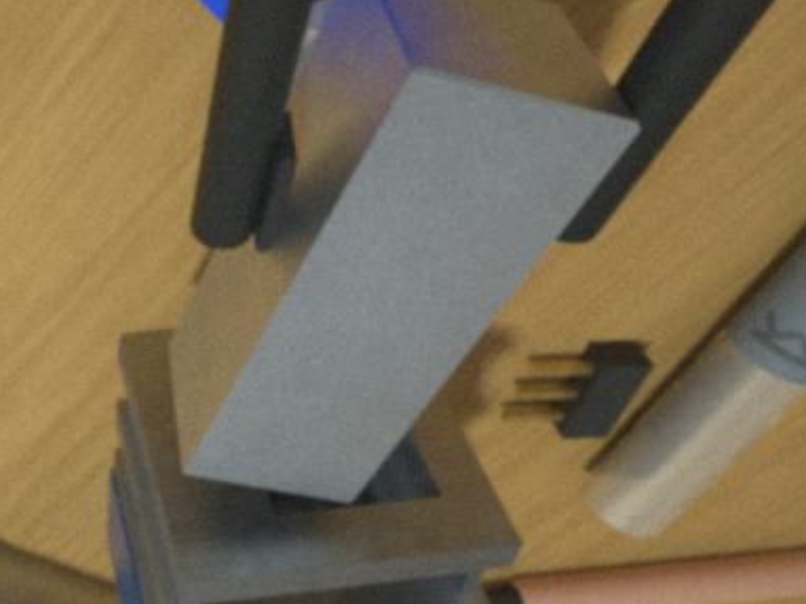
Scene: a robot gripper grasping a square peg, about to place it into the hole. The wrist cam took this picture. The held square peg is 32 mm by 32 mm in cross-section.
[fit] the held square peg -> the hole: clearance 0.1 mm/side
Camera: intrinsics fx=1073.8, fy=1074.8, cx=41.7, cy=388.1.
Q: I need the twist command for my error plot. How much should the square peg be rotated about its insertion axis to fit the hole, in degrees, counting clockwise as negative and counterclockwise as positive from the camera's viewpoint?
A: 7.2°

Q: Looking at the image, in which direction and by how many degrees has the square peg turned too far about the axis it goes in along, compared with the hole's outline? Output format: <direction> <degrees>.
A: clockwise 7.2

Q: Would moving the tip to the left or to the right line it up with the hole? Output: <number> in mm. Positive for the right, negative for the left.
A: +15

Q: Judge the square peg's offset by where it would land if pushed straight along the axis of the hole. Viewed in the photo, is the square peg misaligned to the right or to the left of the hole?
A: Left

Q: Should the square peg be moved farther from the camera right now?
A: Yes

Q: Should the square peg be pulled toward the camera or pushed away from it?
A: pushed

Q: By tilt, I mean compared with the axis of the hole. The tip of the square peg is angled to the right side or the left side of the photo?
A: It is angled to the left side.

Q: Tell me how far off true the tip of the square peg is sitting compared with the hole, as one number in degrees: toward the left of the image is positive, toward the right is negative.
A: 15.5°

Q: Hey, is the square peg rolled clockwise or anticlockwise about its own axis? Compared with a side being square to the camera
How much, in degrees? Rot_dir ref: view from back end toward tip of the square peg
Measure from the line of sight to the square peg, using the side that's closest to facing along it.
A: anticlockwise, 29.8°
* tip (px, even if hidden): (254, 423)
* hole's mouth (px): (332, 442)
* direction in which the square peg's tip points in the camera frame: [-0.25, 0.66, 0.70]
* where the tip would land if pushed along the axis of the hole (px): (247, 462)
